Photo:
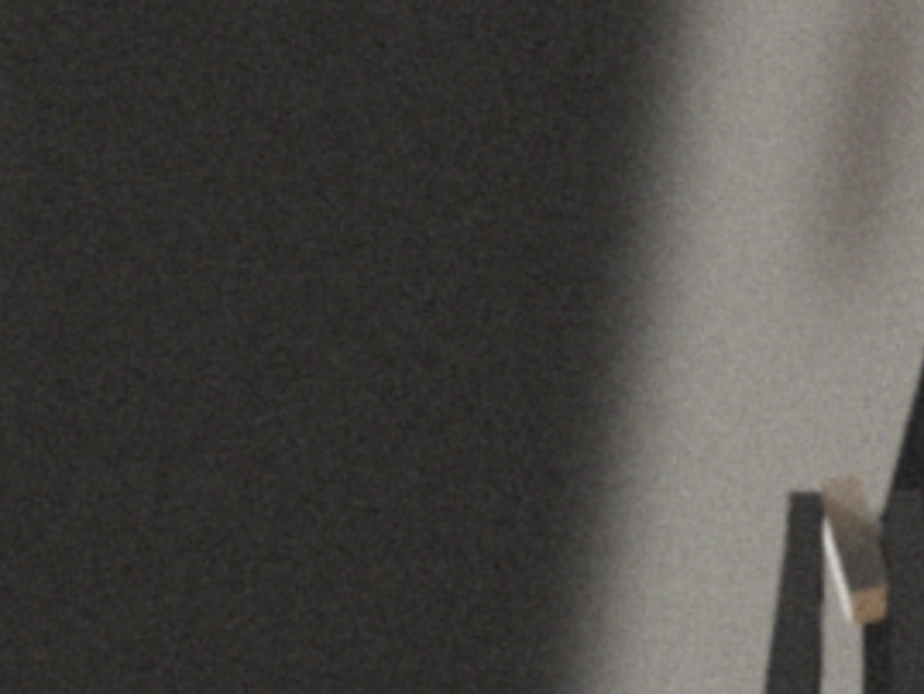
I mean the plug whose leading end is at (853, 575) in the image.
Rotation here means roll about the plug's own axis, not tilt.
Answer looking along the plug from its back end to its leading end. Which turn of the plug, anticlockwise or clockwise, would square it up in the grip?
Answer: Clockwise
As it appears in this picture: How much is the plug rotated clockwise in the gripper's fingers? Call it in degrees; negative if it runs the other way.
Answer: -16
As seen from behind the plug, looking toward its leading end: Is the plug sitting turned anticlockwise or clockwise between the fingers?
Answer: Anticlockwise
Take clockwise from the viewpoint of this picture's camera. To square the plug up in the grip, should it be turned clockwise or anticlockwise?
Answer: Clockwise
